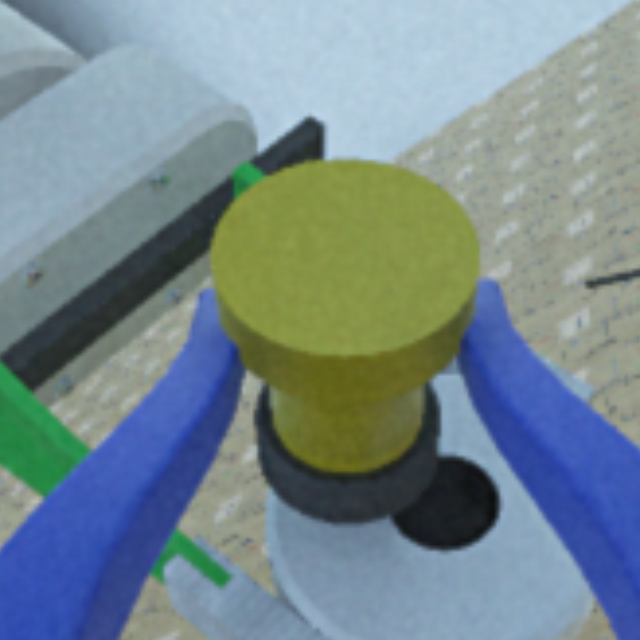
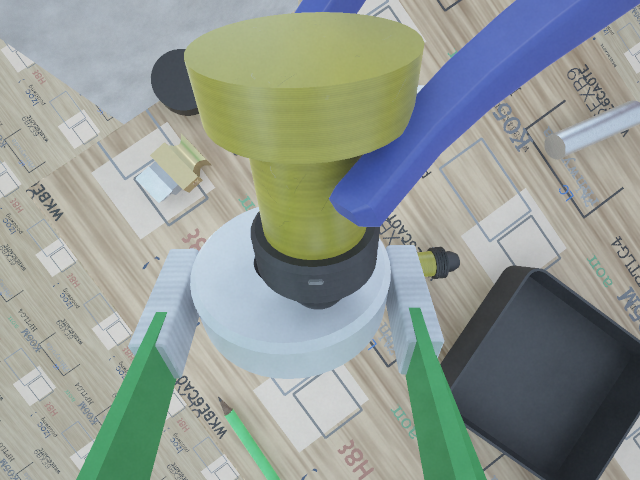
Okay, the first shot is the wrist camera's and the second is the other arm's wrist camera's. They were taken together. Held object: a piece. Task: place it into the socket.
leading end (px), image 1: (348, 491)
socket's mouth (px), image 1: (444, 501)
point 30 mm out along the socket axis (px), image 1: (452, 405)
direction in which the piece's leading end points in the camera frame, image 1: [-0.01, 0.77, 0.64]
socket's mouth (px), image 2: (286, 259)
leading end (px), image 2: (318, 288)
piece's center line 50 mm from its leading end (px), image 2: (308, 115)
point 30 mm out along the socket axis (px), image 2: (276, 178)
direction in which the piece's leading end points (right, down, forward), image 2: [0.03, 0.71, 0.70]
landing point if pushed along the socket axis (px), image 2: (318, 293)
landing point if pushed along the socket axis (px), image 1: (349, 498)

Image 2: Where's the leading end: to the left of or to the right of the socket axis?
right

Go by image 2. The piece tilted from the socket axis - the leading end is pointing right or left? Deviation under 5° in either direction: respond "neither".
neither

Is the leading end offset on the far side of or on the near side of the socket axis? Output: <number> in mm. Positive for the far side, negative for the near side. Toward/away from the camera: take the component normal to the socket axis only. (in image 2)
-14.1

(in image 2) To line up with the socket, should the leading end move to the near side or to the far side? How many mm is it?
far side, 14.1 mm
